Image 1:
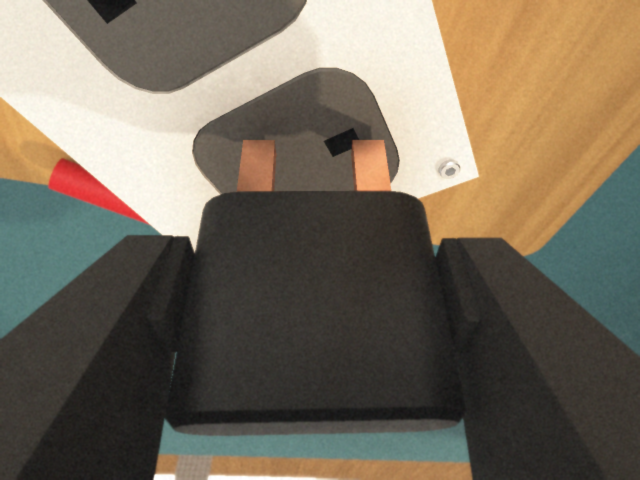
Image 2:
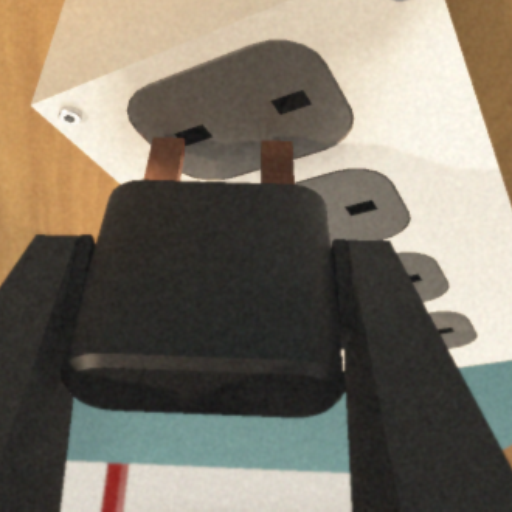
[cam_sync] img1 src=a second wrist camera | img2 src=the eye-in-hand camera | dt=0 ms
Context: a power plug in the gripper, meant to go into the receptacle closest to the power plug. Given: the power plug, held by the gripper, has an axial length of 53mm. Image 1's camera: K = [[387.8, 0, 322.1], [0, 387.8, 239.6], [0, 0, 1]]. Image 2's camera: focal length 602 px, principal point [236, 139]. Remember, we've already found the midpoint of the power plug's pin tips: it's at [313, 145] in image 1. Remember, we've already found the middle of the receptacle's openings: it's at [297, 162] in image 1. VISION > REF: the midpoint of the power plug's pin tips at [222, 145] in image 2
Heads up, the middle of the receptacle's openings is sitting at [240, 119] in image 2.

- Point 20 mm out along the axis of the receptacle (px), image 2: [239, 203]
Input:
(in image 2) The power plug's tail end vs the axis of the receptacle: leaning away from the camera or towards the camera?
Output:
Towards
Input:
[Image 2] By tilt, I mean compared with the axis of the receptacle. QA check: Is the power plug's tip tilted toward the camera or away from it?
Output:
The tip is tilted 10° away from the camera.
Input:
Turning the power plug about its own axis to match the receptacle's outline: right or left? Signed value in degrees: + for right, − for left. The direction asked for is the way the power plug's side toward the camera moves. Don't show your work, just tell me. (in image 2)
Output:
-28
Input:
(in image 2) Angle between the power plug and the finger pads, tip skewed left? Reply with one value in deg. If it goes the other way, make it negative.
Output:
-1
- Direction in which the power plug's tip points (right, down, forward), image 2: [0.04, -0.64, 0.77]
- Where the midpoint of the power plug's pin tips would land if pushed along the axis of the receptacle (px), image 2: [223, 137]
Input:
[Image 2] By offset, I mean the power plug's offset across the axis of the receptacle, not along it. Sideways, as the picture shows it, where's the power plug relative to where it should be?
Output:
Too far left
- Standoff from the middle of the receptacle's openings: 2.0 mm
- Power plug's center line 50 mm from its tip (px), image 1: [317, 404]
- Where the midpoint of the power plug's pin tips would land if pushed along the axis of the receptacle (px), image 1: [313, 140]
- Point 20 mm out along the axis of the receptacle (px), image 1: [293, 226]
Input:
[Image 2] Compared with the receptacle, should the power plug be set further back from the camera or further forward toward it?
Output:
Further forward
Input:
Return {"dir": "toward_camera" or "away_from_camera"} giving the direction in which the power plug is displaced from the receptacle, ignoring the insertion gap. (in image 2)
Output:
{"dir": "away_from_camera"}
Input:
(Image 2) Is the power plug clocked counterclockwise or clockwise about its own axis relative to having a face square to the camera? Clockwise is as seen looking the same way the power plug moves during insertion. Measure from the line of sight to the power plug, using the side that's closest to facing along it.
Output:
Counterclockwise
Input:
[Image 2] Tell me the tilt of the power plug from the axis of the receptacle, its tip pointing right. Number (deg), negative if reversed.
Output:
1
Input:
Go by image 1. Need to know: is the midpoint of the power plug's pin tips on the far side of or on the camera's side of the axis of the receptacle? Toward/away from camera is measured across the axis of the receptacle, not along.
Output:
Camera's side
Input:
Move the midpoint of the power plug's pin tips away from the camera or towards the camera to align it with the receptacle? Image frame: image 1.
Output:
Away
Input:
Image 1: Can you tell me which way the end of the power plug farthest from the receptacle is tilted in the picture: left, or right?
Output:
Right
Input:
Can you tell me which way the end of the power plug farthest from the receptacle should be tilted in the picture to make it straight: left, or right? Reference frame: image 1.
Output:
Left
